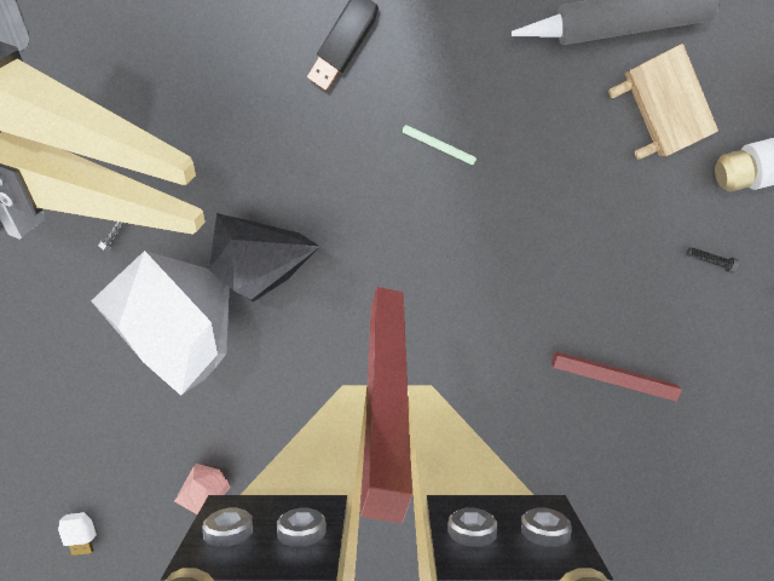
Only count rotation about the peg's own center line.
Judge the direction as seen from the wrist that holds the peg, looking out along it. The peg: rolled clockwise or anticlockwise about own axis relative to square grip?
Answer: Clockwise
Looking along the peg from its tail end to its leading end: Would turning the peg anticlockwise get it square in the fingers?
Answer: Yes
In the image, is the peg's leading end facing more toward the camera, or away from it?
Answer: Away
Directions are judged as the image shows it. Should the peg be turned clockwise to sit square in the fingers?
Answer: No
